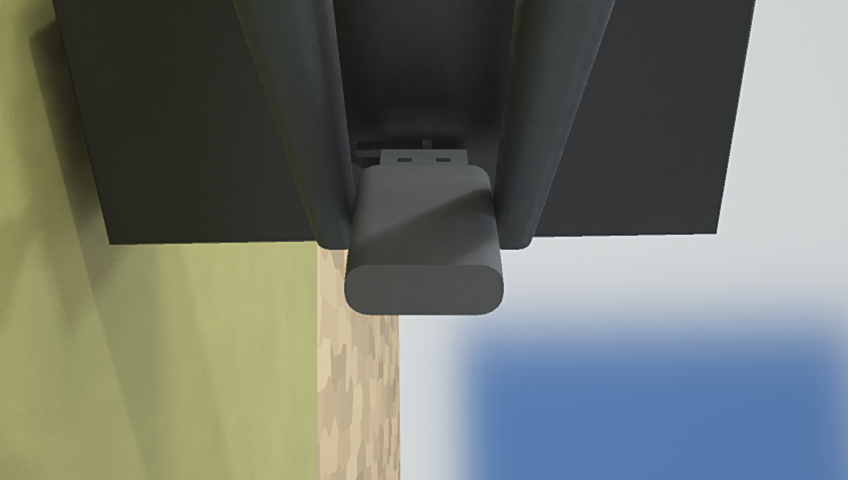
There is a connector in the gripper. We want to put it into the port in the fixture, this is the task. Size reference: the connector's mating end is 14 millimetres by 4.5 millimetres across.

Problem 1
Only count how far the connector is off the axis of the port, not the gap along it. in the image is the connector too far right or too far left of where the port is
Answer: too far right
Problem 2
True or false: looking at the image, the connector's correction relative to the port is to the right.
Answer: False
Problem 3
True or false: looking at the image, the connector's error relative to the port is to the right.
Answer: True
